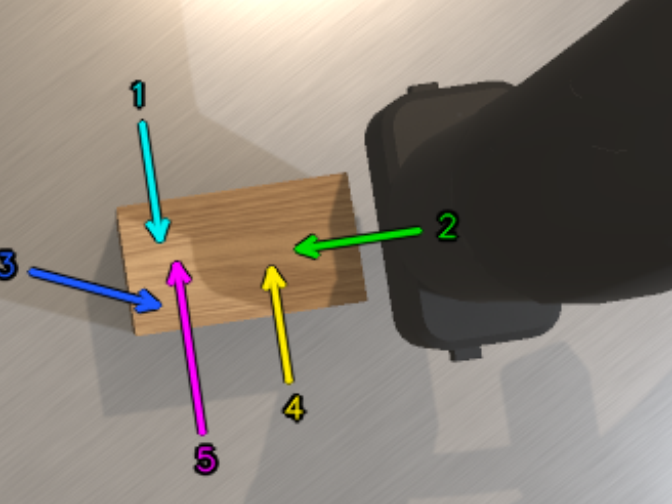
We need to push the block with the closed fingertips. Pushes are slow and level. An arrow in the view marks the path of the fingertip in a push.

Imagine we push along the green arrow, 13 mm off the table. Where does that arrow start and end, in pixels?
From (418, 230) to (298, 248)

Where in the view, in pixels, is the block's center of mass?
(233, 257)

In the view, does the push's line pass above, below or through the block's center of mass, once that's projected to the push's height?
Through it

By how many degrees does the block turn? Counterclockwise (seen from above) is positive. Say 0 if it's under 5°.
0
